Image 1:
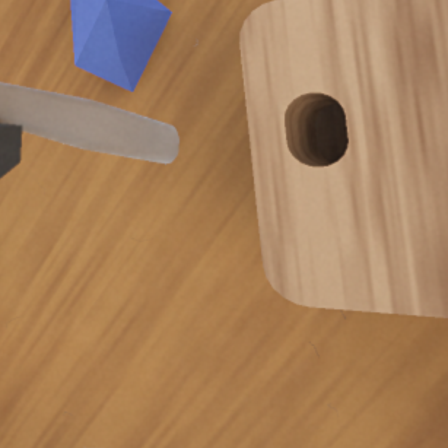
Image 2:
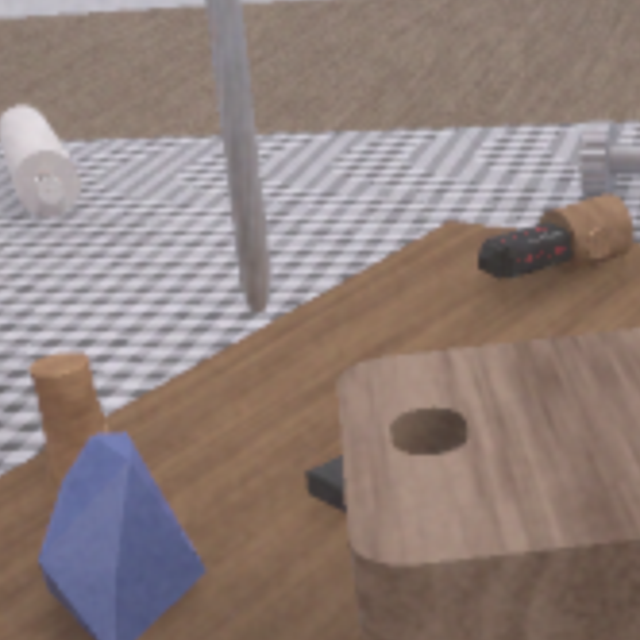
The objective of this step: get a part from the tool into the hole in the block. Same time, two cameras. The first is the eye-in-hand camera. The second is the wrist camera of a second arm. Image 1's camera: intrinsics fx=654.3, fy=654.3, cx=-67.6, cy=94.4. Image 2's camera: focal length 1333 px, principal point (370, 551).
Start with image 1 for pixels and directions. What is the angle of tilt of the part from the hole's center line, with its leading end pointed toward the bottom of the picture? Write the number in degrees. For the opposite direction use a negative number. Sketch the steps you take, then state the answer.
Leading end at (173, 145)
50 mm back along its center line: (60, 117)
If it were straight, that would be at (52, 140)
The difference has a component of 22.1 px toward the top of the picture
At about 6.75 px/mm, that's 22.1 / 6.75 = 3.3 mm
Its back end leans asin(3.3 / 50) = 4° that way, so its leading end points toward the bottom of the picture
=> 4

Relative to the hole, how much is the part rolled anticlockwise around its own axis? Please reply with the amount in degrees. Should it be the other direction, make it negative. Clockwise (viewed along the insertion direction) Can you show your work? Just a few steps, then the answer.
Across its leading end, its midline runs from (172, 157) to (174, 134)
Matched to the hole, that would run from (174, 157) to (172, 134)
So it's rolled about 8° clockwise
=> -8

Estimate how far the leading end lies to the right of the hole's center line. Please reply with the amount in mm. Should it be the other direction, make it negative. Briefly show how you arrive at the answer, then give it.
Leading end at (173, 145), hole at (315, 129)
Gap along the axis ≈ 23.2 mm
Pushed straight in, it lands at (209, 147)
Its miss has a component of 106.8 px to the left
Scale that way ≈ 4.86 px/mm
Offset = 106.8 / 4.86 = 22.0 mm
=> -22.0

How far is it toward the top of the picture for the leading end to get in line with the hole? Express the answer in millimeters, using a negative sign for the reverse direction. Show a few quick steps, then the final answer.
Leading end at (173, 145), hole at (315, 129)
Gap along the axis ≈ 23.2 mm
Pushed straight in, it lands at (209, 147)
Its miss has a component of 15.6 px toward the bottom of the picture
Scale that way ≈ 4.49 px/mm
Offset = 15.6 / 4.49 = 3.5 mm
=> 3.5

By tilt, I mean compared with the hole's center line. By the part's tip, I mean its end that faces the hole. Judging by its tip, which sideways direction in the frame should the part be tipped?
Right
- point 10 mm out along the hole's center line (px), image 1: (305, 127)
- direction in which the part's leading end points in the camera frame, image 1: [0.62, 0.14, 0.77]
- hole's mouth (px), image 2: (428, 430)
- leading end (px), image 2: (259, 307)
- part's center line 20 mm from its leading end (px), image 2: (242, 161)
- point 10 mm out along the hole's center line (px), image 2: (423, 369)
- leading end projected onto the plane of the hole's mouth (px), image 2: (282, 454)
